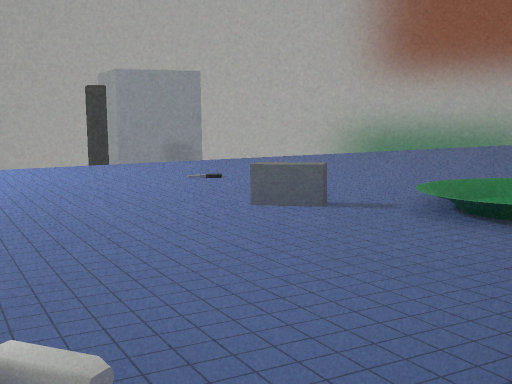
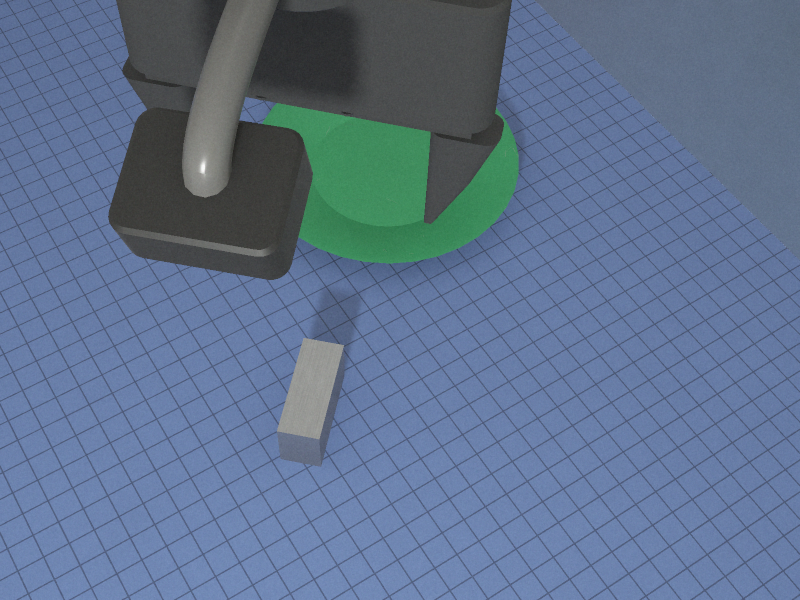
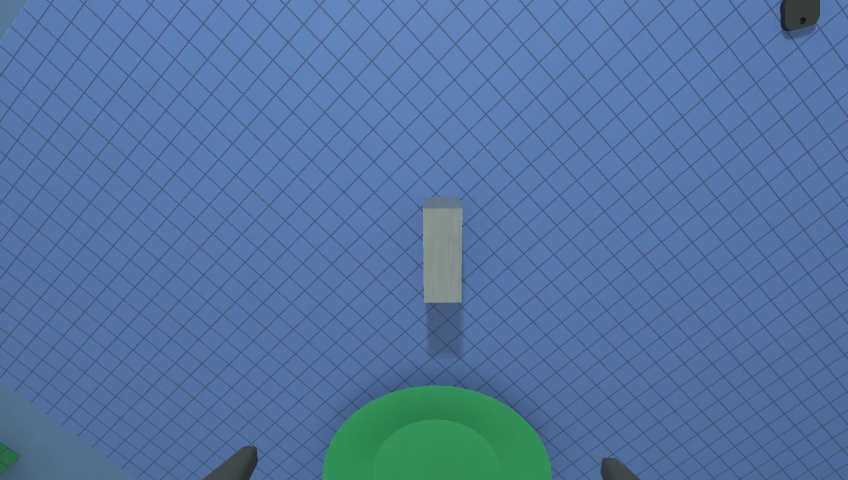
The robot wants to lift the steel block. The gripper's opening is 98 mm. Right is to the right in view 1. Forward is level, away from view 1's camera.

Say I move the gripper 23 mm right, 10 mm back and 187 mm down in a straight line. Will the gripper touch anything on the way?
No
